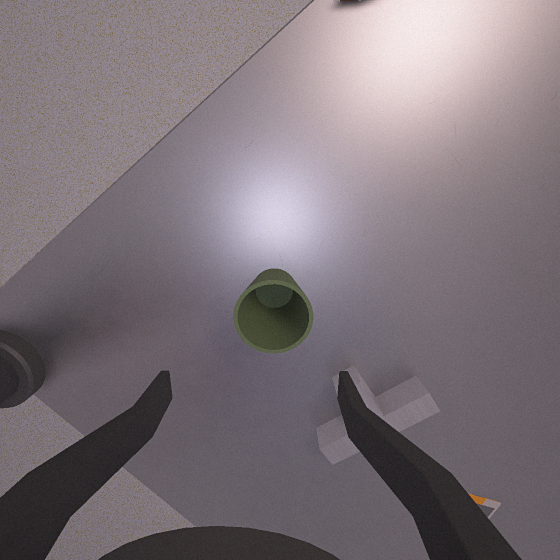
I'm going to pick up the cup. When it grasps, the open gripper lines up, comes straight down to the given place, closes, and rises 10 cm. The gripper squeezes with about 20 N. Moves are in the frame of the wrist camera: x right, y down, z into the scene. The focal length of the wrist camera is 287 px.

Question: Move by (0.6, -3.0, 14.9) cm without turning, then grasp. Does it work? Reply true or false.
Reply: true

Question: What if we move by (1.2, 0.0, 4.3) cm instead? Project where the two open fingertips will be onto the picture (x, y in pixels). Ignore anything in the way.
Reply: (216, 358) and (342, 359)

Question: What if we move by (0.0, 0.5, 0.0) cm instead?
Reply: (171, 395) and (338, 395)

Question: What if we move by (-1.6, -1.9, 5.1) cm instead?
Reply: (175, 325) and (296, 325)

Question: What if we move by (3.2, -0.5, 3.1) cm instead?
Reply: (248, 356) and (383, 356)
